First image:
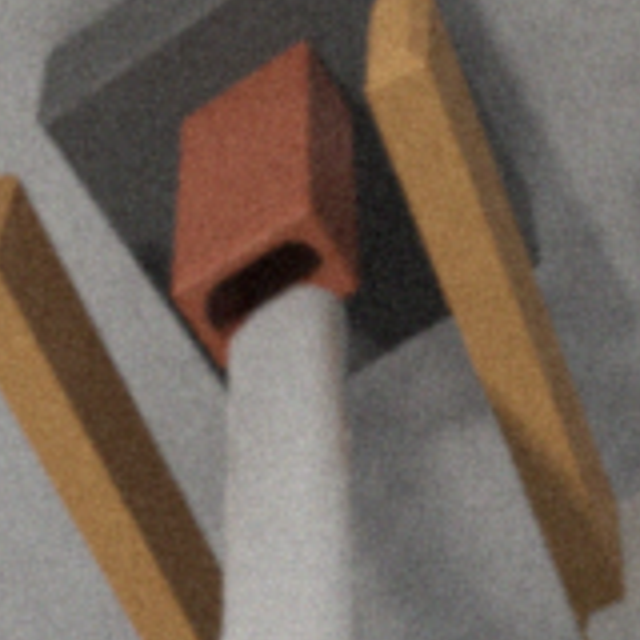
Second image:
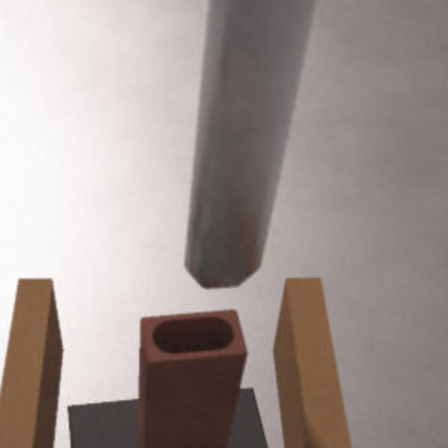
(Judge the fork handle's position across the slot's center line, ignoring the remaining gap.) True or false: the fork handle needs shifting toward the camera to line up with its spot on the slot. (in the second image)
True

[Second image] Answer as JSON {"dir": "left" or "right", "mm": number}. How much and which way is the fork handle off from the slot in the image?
{"dir": "right", "mm": 3.0}

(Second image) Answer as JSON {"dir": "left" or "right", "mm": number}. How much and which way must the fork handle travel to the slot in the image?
{"dir": "left", "mm": 3.0}
